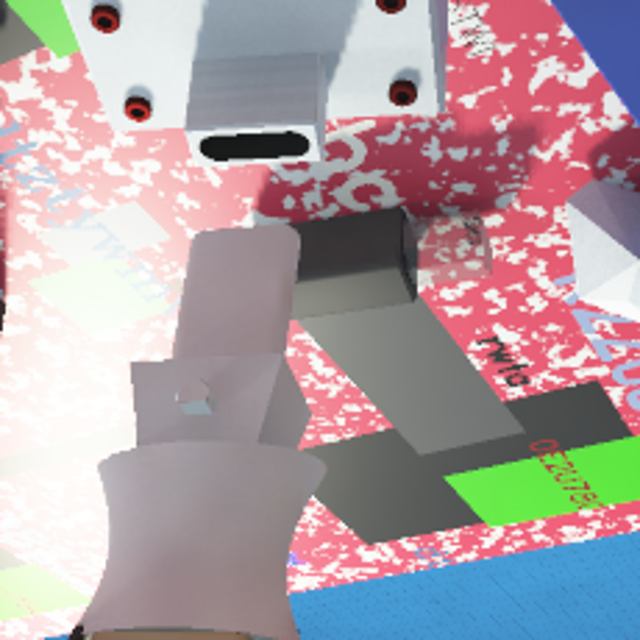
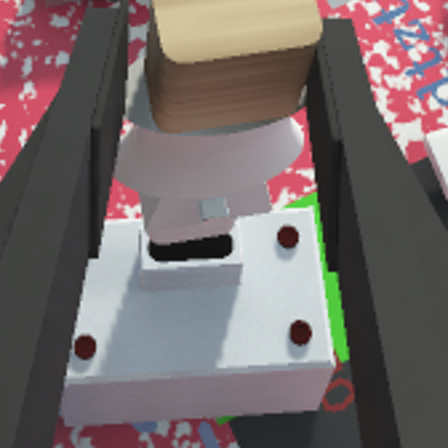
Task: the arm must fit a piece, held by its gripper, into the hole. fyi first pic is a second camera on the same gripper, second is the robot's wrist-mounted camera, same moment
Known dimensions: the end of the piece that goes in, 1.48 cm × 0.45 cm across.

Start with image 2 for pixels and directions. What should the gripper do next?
Swing the piece's tail end 3° left, pivoting on its leading end. Roll it 6° clockwise, as seen from its tail end. Shift the piece 1.9 mm farther from the camera. Then push it straight in.

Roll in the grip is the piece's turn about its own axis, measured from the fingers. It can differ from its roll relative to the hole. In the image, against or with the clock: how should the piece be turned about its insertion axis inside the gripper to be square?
with the clock

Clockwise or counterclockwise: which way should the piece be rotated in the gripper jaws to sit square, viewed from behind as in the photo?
Clockwise
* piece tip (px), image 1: (245, 237)
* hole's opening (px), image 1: (254, 146)
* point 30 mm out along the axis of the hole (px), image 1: (236, 333)
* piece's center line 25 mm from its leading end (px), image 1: (220, 404)
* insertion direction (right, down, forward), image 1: [0.05, -0.92, 0.38]
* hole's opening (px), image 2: (190, 245)
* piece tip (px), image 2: (190, 226)
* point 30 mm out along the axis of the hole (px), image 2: (194, 186)
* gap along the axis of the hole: 16.6 mm
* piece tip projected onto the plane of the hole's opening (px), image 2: (188, 257)
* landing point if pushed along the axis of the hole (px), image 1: (255, 136)
